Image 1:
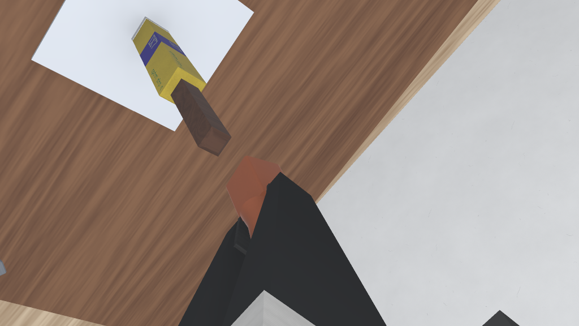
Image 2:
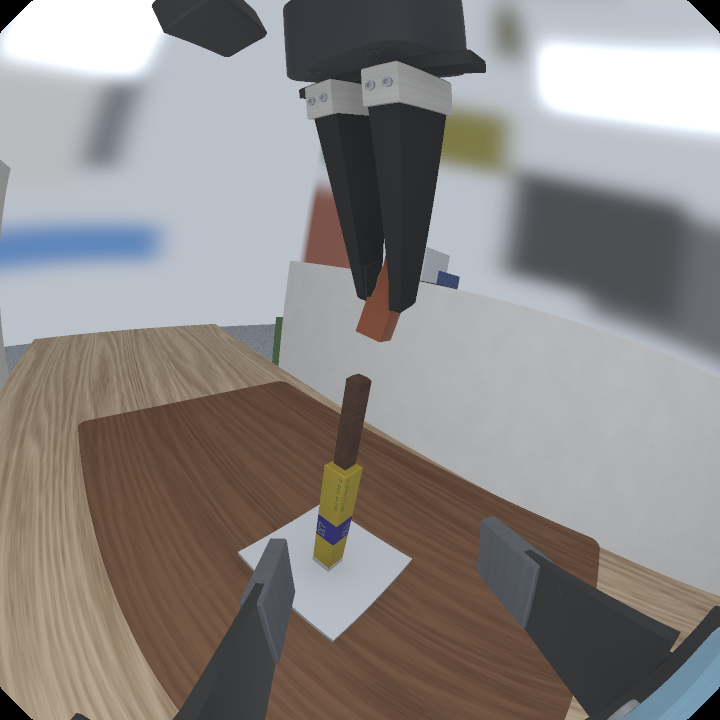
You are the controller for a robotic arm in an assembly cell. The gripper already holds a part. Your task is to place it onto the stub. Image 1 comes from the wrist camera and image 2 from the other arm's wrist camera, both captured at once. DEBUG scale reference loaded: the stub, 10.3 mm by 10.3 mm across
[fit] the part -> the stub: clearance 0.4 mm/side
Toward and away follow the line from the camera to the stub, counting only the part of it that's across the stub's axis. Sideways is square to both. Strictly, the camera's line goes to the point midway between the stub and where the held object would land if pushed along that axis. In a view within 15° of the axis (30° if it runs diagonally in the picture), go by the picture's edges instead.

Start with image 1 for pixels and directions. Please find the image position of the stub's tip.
[216, 144]

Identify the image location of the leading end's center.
[252, 175]

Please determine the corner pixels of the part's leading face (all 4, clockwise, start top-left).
[245, 154], [279, 164], [259, 195], [224, 187]

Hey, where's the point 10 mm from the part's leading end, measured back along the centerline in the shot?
[260, 192]

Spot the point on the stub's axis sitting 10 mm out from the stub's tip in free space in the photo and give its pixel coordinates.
[223, 155]

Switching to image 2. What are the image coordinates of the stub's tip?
[359, 376]

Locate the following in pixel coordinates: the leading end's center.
[373, 335]

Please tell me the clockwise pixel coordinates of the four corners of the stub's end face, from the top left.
[351, 375], [358, 373], [367, 377], [360, 379]

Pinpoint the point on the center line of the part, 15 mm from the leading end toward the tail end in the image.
[382, 311]

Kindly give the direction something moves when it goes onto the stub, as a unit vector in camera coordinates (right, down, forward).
[-0.16, 0.94, 0.29]

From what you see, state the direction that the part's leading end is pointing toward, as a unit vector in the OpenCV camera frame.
[-0.32, 0.90, 0.29]

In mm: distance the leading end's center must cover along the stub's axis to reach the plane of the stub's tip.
22.3 mm

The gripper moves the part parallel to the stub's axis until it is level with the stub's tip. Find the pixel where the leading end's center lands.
[366, 372]

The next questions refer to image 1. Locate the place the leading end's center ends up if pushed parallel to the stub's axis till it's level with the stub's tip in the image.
[235, 149]

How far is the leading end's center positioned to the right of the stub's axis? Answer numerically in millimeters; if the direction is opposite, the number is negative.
5.3

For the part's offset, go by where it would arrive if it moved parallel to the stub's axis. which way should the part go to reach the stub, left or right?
left

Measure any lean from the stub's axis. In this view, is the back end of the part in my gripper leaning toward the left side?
Yes

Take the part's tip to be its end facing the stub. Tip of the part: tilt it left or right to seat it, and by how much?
Left by 5°

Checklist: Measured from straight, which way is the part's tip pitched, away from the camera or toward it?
The tip is pitched 8° toward the camera.

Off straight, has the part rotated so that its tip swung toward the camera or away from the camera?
Toward the camera

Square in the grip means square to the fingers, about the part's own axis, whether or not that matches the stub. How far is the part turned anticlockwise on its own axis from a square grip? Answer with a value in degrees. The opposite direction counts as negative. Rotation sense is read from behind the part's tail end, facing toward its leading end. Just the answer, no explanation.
11

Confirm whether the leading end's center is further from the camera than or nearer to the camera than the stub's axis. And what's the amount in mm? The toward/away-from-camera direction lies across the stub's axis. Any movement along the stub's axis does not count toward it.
7.2 mm further

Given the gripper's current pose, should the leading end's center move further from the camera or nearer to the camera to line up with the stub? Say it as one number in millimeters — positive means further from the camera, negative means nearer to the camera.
-7.2

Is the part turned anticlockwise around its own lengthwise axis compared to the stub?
Yes

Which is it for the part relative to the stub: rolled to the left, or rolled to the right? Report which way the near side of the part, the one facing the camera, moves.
Left
